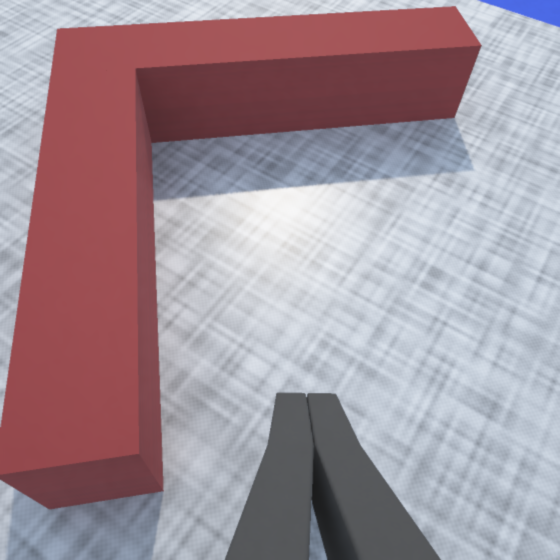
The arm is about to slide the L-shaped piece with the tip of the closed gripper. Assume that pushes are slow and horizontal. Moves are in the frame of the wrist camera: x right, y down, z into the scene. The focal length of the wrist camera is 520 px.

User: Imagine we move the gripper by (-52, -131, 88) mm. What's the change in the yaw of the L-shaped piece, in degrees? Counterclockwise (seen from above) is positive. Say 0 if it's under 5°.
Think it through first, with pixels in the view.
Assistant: The push goes from (305, 420) to (169, 48).
In the view, it goes mostly up.
The center of mass is at (203, 145).
The push's line passes through the center of mass.
Pushing up, through the center of mass, slides it with almost no turn.
Answer: 0

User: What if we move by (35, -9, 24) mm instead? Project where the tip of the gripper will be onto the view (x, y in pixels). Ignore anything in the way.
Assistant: (422, 369)

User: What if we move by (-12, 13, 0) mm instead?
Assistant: (254, 472)

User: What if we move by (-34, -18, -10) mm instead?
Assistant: (159, 353)

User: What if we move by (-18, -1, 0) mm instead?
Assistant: (232, 417)
